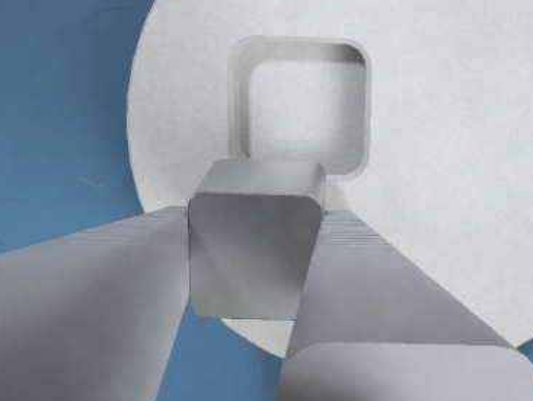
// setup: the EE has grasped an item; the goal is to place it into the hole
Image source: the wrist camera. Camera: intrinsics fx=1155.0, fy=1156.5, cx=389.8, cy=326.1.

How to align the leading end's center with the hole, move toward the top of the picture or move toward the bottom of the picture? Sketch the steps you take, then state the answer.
Leading end at (267, 216), hole at (299, 110)
Gap along the axis ≈ 10.7 mm
Pushed straight in, it lands at (272, 201)
Its miss has a component of 91.0 px toward the bottom of the picture
Scale that way ≈ 6.16 px/mm
Offset = 91.0 / 6.16 = 14.8 mm
Answer: Up
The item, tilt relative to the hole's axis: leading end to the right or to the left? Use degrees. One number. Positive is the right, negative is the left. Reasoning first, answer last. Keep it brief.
Leading end at (267, 216)
20 mm back along its center line: (256, 250)
If it were straight, that would be at (256, 250)
The difference has a component of 0.0 px to the left
At about 7.23 px/mm, that's 0.0 / 7.23 = 0.0 mm
Its rear end leans asin(0.0 / 20) = 0° that way
Answer: 0
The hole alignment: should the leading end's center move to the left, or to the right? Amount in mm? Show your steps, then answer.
Leading end at (267, 216), hole at (299, 110)
Gap along the axis ≈ 10.7 mm
Pushed straight in, it lands at (272, 201)
Its miss has a component of 29.2 px to the left
Scale that way ≈ 6.19 px/mm
Offset = 29.2 / 6.19 = 4.7 mm
Answer: Right, 4.7 mm
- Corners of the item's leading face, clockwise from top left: (209, 157), (326, 161), (324, 273), (211, 270)
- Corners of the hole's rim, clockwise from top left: (232, 40), (366, 45), (363, 177), (234, 173)
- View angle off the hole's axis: 9°
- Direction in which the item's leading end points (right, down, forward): [-0.02, -0.32, 0.95]
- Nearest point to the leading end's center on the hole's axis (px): (295, 120)
